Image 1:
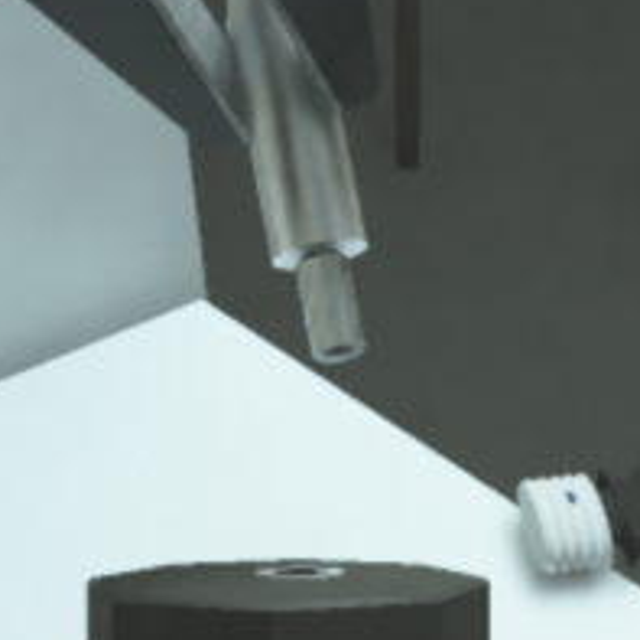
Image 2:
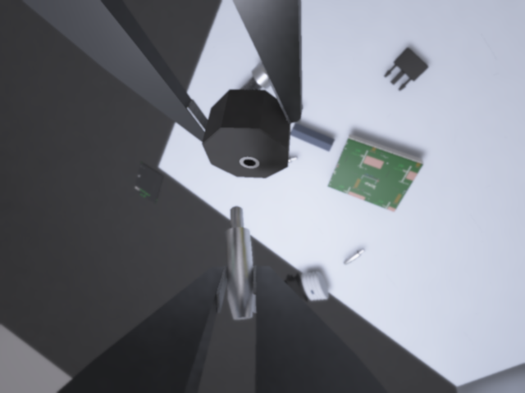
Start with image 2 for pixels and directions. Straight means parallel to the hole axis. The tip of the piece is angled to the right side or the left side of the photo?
It is angled to the left side.

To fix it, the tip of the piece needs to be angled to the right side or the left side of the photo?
It needs to be angled to the right side.

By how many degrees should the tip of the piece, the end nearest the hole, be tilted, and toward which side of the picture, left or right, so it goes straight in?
11° to the right

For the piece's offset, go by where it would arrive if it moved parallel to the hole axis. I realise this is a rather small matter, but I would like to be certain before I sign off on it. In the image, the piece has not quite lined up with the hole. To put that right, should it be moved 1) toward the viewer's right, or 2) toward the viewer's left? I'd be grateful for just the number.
1

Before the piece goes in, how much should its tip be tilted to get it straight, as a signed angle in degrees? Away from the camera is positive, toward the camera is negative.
-4°

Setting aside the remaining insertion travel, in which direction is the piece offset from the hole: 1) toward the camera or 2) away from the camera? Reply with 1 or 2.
2
